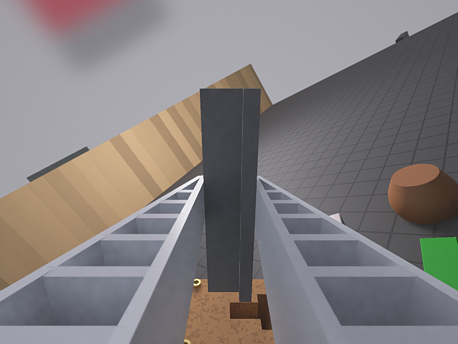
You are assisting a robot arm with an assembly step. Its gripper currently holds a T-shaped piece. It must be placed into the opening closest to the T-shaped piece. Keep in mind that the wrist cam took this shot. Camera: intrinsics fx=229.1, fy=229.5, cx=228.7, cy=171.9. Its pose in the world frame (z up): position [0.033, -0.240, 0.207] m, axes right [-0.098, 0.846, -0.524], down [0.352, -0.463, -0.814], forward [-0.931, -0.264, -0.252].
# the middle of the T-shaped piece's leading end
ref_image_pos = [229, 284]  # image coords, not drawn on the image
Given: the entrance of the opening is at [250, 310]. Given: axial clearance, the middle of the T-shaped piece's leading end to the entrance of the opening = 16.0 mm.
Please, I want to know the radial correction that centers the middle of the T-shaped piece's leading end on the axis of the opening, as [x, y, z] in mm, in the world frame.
[2.6, 11.3, -6.7]
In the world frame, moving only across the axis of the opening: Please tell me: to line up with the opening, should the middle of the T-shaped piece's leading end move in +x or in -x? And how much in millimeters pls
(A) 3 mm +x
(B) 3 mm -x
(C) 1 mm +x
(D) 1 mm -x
A
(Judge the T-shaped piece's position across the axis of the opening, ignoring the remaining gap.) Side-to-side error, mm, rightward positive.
-13 mm
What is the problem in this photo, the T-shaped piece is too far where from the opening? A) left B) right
A
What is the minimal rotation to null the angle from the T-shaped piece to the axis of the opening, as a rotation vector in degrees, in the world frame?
[0, -3, 2]
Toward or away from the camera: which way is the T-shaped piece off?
Away from the camera
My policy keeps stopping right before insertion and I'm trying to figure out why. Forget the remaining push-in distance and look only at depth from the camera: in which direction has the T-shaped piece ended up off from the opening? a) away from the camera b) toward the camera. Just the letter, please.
a
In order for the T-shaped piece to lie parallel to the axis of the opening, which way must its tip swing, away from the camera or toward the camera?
toward
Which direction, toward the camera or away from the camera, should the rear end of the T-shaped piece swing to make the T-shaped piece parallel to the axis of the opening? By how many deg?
away, 3 deg
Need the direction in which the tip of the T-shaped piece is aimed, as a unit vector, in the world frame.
[0.01, -0.53, -0.85]
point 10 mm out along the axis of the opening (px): [250, 297]
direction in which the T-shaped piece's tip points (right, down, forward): [0.00, 0.94, 0.35]
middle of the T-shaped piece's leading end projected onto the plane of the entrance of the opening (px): [229, 305]
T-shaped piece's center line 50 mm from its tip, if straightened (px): [229, 209]
